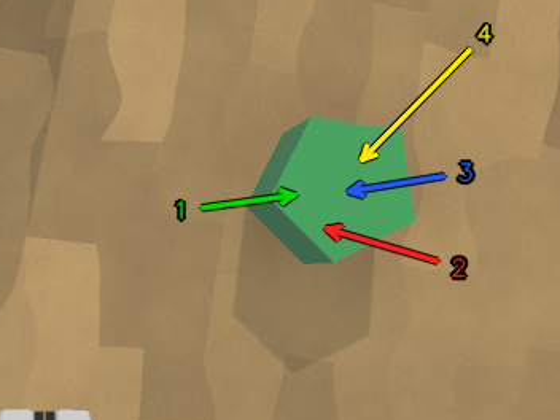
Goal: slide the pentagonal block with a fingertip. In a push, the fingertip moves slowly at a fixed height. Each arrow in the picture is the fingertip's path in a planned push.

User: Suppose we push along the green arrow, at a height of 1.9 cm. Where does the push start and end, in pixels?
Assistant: From (202, 207) to (294, 195)

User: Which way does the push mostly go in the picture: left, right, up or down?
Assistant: right

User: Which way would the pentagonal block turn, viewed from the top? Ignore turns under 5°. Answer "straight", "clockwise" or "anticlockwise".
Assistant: straight
